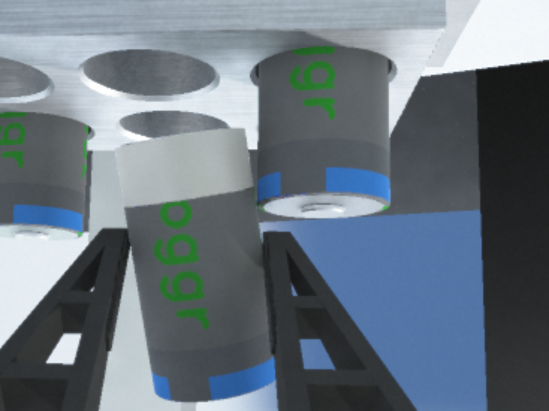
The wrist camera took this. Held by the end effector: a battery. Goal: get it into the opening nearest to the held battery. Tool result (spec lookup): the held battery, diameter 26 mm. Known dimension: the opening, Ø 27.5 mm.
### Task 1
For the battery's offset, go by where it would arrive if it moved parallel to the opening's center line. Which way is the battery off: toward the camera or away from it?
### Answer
Toward the camera, 6 mm.
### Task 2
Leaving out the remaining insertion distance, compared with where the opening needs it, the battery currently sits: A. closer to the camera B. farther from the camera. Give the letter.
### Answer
A
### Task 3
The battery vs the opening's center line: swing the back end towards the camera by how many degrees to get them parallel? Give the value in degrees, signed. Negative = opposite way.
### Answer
13.6
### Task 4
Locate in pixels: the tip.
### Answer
x=179, y=137
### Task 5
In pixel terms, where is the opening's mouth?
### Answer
x=149, y=77
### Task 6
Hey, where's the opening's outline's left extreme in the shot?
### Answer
x=82, y=74
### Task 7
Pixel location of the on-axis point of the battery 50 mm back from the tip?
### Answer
x=217, y=381
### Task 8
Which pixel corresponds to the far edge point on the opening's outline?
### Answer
x=149, y=100
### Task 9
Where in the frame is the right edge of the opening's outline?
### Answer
x=215, y=81
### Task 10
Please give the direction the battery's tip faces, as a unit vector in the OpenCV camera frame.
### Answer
[-0.15, -0.98, -0.10]
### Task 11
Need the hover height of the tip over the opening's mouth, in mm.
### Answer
14 mm
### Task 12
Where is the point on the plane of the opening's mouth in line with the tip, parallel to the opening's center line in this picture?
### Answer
x=181, y=67
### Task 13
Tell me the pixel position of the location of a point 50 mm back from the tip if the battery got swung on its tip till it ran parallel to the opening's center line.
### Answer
x=172, y=395
